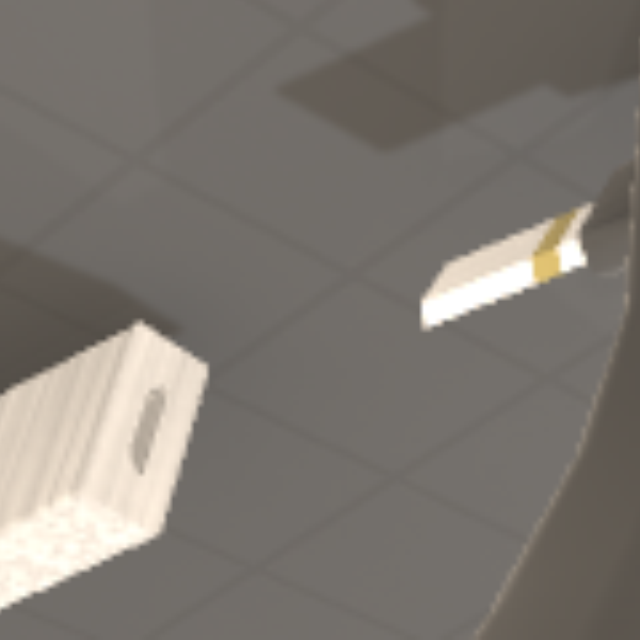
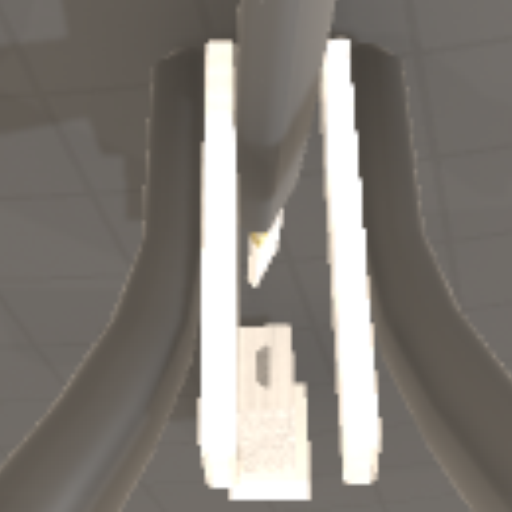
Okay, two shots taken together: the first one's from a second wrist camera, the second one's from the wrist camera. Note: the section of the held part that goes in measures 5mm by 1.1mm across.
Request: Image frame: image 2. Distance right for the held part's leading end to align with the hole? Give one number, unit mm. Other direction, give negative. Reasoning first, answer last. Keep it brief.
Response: Leading end at (260, 266), hole at (263, 366)
Gap along the axis ≈ 22.9 mm
Pushed straight in, it lands at (267, 369)
Its miss has a component of 4.0 px right
Scale that way ≈ 9.7 px/mm
Offset = 4.0 / 9.7 = 0.4 mm
Answer: -0.4
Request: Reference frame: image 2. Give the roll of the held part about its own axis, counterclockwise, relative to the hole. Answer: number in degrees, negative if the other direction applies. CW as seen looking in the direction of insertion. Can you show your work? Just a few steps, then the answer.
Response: Across its leading end, its midline runs from (255, 263) to (266, 268)
Matched to the hole, that would run from (254, 266) to (267, 266)
So it's rolled about 26° clockwise
Answer: -26
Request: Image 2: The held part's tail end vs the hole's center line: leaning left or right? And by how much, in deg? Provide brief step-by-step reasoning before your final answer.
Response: Leading end at (260, 266)
30 mm back along its center line: (283, 68)
If it were straight, that would be at (249, 68)
The difference has a component of 33.6 px right
At about 13.64 px/mm, that's 33.6 / 13.64 = 2.5 mm
Its tail end leans asin(2.5 / 30) = 5° that way, so its leading end points left
Answer: 5° right
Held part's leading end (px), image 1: (438, 291)
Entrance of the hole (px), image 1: (147, 425)
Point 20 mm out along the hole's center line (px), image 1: (396, 302)
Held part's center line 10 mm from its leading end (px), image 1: (584, 231)
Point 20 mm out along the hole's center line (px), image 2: (257, 278)
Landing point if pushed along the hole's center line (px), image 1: (151, 433)
